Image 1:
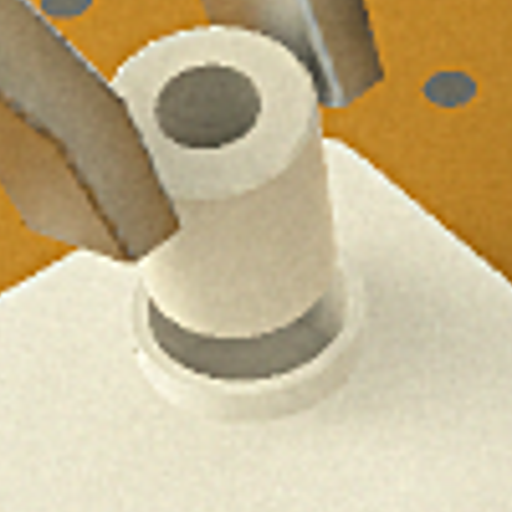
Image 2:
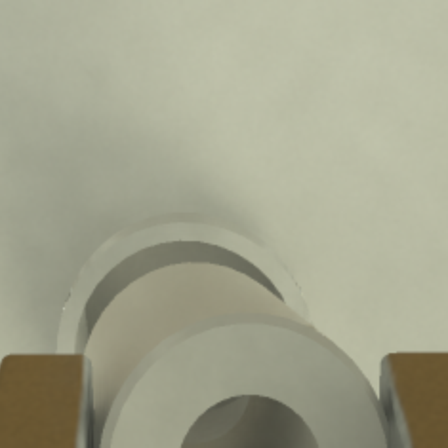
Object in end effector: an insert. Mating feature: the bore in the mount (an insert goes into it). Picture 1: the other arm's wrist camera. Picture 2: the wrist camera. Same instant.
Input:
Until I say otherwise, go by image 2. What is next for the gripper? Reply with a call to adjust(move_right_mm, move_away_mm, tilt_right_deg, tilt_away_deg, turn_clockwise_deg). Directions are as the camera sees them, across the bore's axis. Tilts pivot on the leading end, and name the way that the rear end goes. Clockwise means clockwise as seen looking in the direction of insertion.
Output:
adjust(-0.8, 0.4, -7, 5, 0)

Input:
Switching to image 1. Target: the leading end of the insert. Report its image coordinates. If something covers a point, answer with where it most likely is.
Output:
(239, 254)

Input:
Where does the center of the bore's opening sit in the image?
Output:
(248, 303)

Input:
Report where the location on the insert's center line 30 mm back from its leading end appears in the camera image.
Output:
(209, 113)

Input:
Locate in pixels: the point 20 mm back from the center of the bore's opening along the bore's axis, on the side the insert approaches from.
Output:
(234, 199)

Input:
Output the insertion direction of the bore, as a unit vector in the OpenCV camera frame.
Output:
[-0.01, 0.66, 0.75]

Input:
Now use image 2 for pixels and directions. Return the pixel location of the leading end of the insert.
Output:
(195, 382)

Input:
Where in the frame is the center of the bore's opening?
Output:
(186, 355)

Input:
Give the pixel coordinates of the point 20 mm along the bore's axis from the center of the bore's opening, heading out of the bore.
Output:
(189, 418)

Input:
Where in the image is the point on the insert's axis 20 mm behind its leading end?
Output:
(226, 434)

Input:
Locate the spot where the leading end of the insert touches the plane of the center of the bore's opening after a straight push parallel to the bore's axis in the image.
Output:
(193, 351)

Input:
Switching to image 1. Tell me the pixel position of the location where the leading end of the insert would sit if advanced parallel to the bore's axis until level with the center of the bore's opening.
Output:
(246, 308)

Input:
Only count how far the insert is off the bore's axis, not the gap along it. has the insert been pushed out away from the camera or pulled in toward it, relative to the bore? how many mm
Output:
pulled in toward the camera, 1 mm

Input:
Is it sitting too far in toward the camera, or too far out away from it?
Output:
Too far in toward the camera
